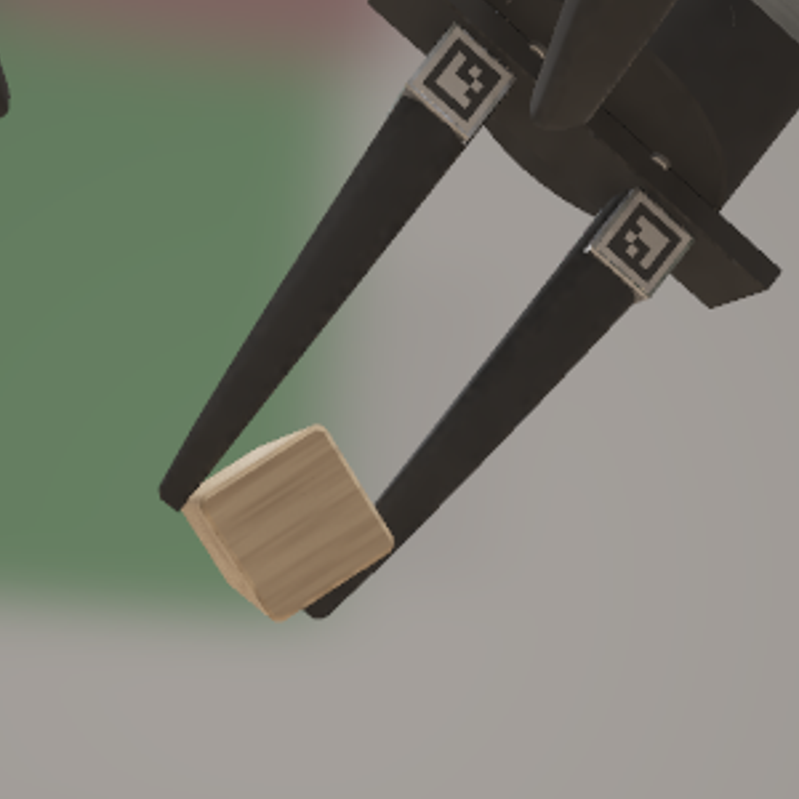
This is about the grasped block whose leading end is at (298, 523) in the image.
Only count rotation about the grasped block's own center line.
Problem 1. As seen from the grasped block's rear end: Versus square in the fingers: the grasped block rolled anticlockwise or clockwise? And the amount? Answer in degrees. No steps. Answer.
anticlockwise, 19°
